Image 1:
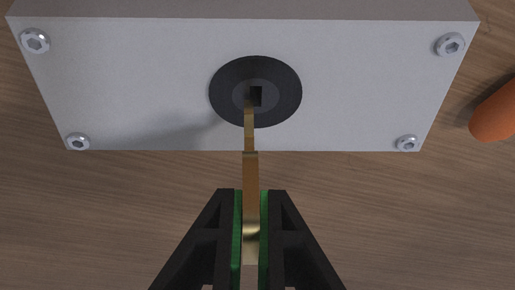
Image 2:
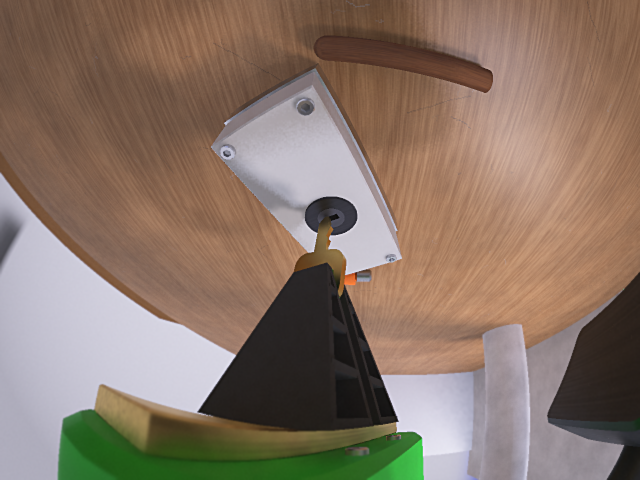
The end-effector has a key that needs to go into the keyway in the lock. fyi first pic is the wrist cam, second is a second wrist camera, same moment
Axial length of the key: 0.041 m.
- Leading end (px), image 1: (248, 102)
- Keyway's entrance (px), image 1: (255, 96)
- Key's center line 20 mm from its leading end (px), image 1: (249, 170)
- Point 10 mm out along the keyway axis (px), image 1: (256, 124)
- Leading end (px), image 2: (327, 218)
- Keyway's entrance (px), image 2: (331, 218)
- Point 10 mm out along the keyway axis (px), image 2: (331, 234)
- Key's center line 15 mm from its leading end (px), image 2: (323, 245)
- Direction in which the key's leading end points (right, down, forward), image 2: [0.15, -0.81, 0.56]
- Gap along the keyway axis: 1 mm
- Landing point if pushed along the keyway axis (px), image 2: (327, 216)
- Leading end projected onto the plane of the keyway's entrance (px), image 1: (248, 98)
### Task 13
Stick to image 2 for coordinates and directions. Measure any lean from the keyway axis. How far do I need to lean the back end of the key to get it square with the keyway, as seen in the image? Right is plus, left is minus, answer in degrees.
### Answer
9°
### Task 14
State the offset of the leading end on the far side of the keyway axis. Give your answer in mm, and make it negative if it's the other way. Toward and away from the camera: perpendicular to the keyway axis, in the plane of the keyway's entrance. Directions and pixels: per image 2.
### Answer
-1
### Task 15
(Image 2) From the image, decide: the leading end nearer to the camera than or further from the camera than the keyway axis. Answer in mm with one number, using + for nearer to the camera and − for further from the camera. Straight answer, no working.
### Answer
1
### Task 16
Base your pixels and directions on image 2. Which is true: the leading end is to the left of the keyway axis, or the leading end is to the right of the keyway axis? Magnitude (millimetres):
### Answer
2 mm left
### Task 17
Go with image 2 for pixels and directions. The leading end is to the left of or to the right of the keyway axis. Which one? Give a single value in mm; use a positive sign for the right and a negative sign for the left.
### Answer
-2
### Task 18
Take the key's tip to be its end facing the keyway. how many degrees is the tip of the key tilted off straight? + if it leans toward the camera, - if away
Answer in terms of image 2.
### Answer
+5°
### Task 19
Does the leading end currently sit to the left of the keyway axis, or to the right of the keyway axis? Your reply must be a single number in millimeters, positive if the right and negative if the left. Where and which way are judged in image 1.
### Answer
-2
